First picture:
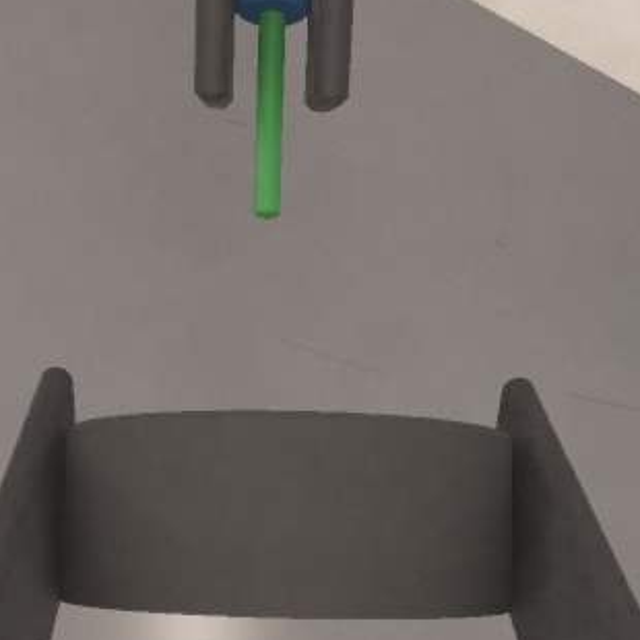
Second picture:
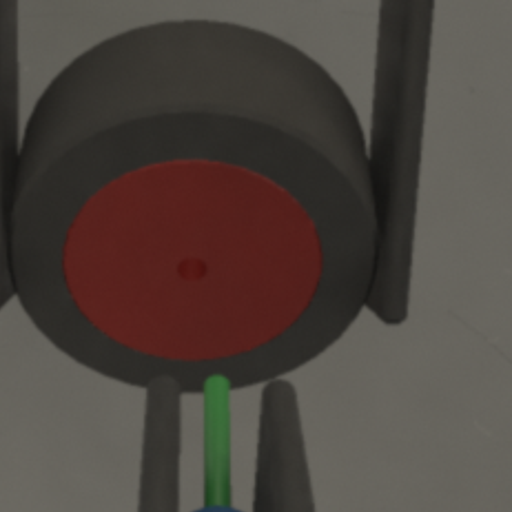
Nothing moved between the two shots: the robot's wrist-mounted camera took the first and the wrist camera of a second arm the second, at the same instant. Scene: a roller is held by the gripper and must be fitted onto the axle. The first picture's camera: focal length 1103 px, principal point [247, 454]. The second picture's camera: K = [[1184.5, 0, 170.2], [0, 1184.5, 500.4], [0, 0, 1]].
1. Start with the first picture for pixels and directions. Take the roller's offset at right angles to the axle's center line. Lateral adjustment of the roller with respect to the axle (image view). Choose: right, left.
Left
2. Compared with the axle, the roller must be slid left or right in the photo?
Left
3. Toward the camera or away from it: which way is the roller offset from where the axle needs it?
Away
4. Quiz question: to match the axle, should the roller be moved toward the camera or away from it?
Toward it
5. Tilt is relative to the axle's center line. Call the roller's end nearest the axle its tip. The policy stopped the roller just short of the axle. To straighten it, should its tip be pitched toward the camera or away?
Its tip should be pitched toward the camera.
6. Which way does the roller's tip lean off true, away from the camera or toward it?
Away
